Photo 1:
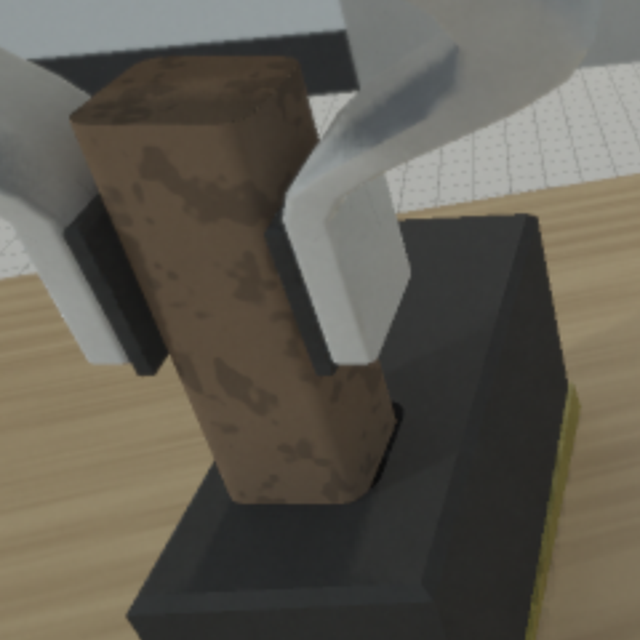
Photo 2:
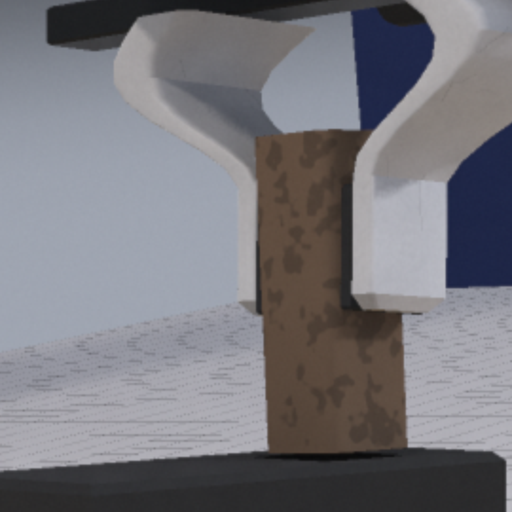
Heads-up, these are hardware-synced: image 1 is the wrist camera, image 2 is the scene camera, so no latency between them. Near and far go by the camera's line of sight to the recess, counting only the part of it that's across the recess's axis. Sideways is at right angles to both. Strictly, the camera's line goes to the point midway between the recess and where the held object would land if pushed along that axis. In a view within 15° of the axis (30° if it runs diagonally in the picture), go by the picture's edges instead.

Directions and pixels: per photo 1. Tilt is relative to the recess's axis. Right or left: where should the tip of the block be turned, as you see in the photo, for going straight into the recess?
right
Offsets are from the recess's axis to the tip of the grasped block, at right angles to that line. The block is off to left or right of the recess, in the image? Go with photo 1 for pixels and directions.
Left
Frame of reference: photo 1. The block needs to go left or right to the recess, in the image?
Right
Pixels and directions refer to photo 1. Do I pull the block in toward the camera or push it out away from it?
Push it out away from the camera, 2 mm.
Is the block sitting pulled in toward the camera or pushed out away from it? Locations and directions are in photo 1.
Pulled in toward the camera, 2 mm.
